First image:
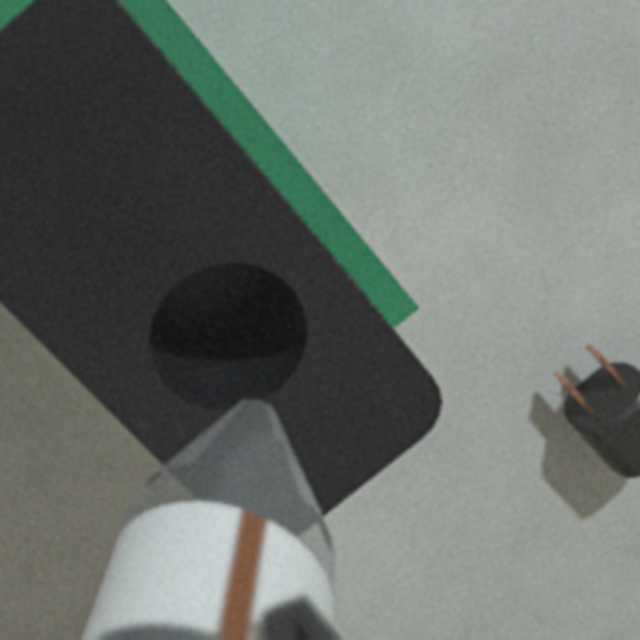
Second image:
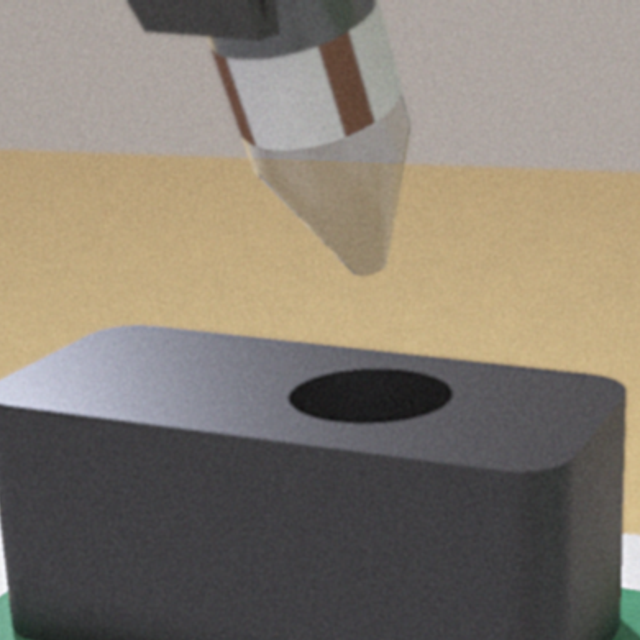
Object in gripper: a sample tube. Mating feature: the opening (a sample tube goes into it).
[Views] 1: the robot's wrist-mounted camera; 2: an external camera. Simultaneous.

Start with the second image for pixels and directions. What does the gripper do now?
Swing the sample tube's tail end 13 deg right and 17 deg away from the camera, pivoting on its tip. Move the sample tube 0.8 mm away from the camera. Then guide it straight in.
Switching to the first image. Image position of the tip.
(254, 417)
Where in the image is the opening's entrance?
(229, 337)
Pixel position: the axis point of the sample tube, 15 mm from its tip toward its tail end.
(233, 518)
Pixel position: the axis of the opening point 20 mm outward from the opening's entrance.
(258, 419)
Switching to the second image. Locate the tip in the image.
(369, 265)
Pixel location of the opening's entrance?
(370, 394)
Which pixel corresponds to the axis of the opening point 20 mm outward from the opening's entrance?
(366, 249)
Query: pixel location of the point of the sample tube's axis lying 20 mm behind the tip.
(327, 129)
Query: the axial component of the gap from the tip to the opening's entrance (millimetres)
18.1
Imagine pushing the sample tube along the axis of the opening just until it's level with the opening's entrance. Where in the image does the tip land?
(373, 396)
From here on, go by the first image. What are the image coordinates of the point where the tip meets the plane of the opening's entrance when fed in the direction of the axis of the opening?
(228, 343)
